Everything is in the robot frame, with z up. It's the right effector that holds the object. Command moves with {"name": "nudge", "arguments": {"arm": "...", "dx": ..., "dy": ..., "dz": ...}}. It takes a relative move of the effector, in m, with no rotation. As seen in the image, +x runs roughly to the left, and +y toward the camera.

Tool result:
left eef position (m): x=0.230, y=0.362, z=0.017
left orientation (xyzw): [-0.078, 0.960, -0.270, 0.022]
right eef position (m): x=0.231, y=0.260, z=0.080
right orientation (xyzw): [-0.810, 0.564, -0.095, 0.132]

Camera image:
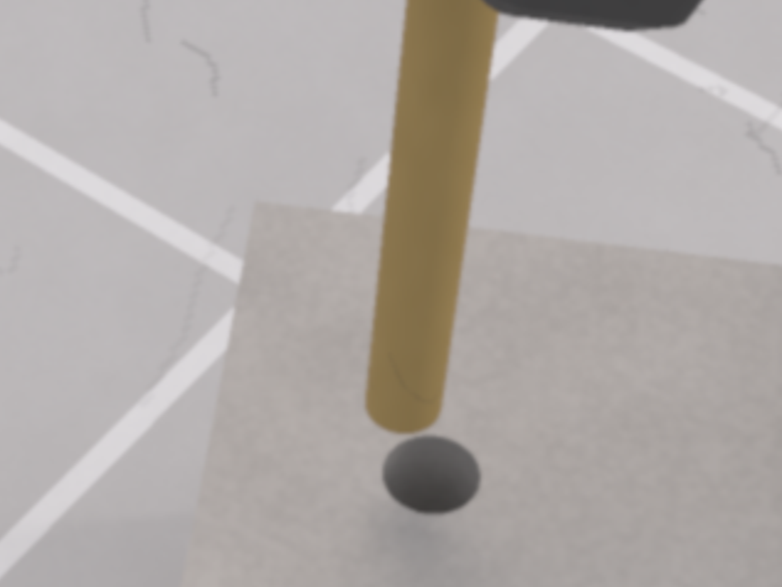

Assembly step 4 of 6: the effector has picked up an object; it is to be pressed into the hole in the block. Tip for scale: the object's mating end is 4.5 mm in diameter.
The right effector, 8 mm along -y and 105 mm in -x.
{"name": "nudge", "arguments": {"arm": "right", "dx": -0.105, "dy": -0.008, "dz": 0.000}}
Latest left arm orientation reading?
[-0.078, 0.960, -0.270, 0.022]
